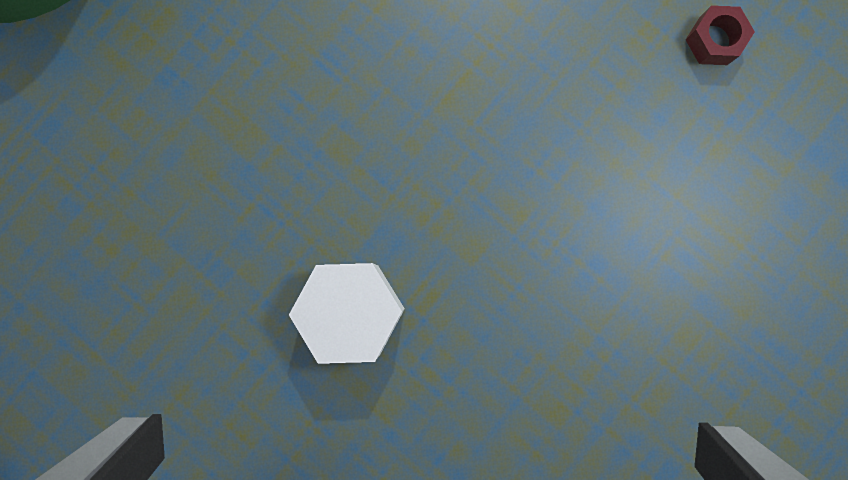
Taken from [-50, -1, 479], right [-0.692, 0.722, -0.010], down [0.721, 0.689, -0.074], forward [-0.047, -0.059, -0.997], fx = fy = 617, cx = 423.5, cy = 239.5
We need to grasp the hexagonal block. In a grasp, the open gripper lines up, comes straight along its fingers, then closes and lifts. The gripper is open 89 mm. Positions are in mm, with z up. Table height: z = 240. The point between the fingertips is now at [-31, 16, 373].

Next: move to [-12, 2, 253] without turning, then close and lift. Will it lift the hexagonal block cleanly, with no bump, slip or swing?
No

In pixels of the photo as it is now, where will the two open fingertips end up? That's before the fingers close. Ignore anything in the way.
[241, 367] and [487, 371]

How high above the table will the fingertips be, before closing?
13 mm
